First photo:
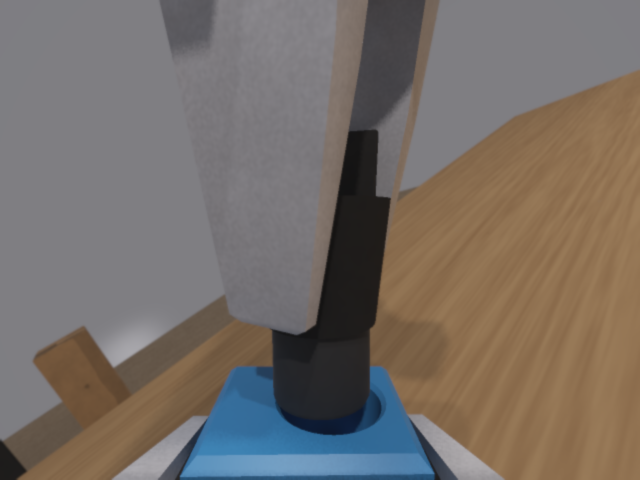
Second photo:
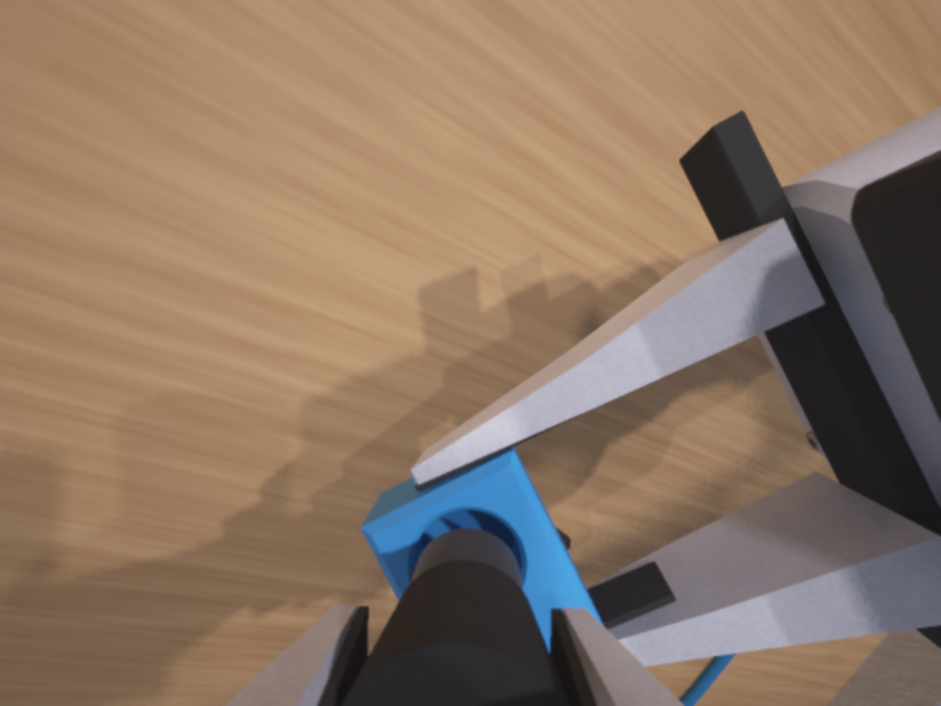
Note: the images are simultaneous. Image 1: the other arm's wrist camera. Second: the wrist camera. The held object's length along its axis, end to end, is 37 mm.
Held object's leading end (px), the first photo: [321, 392]
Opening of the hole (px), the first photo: [330, 397]
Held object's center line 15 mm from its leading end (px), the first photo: [320, 317]
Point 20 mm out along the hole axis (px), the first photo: [332, 296]
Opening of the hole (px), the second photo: [467, 565]
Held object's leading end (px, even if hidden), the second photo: [467, 577]
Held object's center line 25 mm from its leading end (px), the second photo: [461, 680]
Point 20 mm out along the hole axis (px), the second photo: [465, 632]
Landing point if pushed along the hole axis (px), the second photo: [467, 575]
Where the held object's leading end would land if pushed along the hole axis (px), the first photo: [321, 395]
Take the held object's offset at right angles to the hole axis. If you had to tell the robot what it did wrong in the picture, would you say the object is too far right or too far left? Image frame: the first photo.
I'd say it's too far left.
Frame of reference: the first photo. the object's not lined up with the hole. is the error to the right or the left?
to the left
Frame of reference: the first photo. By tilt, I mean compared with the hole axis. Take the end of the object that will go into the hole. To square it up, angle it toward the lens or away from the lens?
Away from the lens
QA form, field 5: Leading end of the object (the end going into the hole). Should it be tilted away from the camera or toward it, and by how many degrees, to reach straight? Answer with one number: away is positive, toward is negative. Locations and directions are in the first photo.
2°
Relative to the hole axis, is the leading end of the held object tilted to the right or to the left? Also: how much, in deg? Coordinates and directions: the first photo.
Right, 1 degree
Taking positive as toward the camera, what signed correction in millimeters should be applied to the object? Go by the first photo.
+0.7 mm
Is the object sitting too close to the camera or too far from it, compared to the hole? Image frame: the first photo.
Too far
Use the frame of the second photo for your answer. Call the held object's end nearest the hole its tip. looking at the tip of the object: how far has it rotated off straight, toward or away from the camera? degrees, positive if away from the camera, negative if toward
-2°
